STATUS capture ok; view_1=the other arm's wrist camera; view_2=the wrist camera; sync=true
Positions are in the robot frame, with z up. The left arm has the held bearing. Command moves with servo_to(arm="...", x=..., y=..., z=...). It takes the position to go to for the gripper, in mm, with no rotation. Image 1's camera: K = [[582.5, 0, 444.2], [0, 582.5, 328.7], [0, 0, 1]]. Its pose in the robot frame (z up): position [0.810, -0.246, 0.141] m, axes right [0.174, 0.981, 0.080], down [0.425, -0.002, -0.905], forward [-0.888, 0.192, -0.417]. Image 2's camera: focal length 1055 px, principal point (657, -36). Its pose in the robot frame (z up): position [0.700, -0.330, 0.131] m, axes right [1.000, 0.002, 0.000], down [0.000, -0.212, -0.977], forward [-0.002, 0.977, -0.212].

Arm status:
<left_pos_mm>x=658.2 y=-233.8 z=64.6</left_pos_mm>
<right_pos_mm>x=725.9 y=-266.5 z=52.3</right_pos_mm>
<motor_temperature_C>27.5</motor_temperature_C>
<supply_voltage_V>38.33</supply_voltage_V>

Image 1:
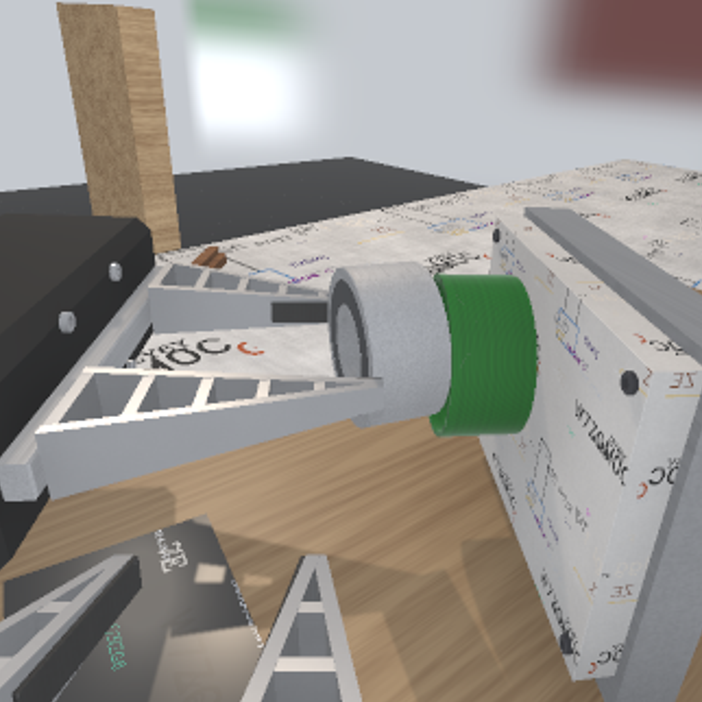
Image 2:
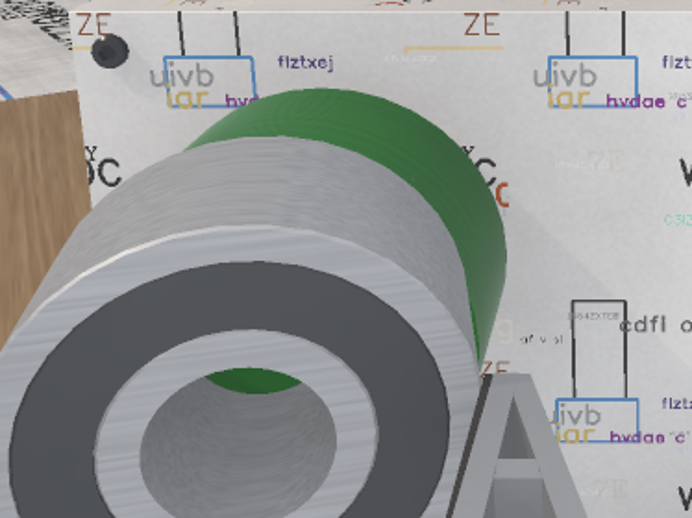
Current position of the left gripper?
x=658.2 y=-233.8 z=64.6
